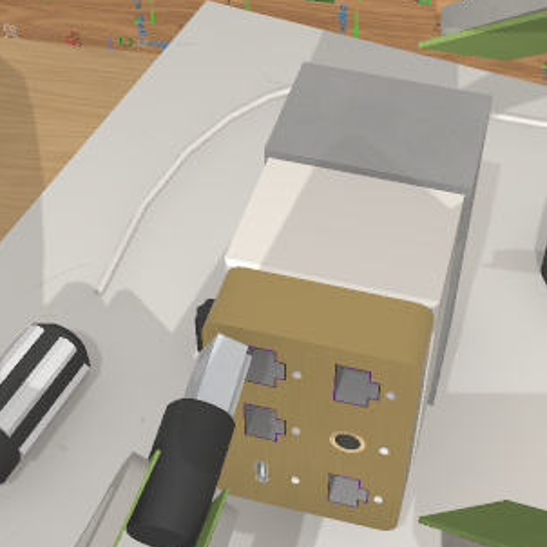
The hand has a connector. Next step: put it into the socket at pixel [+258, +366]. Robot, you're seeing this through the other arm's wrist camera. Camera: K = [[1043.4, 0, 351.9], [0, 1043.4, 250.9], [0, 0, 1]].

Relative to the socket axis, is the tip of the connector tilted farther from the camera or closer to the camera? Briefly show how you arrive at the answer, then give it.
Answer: Tip at (223, 348)
30 mm back along its center line: (177, 487)
If it were straight, that would be at (172, 474)
The difference has a component of 12.8 px farther from the camera
At about 2.65 px/mm, that's 12.8 / 2.65 = 4.8 mm
Its rear end leans asin(4.8 / 30) = 9° that way, so its tip points closer to the camera
Answer: closer
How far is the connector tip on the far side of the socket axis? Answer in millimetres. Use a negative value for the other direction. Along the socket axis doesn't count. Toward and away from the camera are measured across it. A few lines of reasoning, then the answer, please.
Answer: Tip at (223, 348), socket at (258, 366)
Gap along the axis ≈ 6.1 mm
Pushed straight in, it lands at (232, 326)
Its miss has a component of 28.0 px closer to the camera
Scale that way ≈ 2.83 px/mm
Offset = 28.0 / 2.83 = 9.9 mm
Answer: -9.9
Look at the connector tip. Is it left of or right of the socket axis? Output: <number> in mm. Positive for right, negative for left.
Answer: -8.1
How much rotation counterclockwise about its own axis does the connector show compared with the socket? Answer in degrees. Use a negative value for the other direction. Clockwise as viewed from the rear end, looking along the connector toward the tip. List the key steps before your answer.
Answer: Across its tip, its midline runs from (203, 340) to (242, 357)
Matched to the socket, that would run from (202, 344) to (244, 353)
So it's rolled about 27° clockwise
Answer: -27
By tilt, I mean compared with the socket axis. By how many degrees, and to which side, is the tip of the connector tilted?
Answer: 3° to the left
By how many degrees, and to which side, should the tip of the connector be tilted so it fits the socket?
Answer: 3° to the right
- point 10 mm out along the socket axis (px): (244, 403)
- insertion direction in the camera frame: [0.23, -0.70, 0.68]
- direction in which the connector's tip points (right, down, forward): [0.22, -0.81, 0.55]
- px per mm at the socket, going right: 4.7
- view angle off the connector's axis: 64°
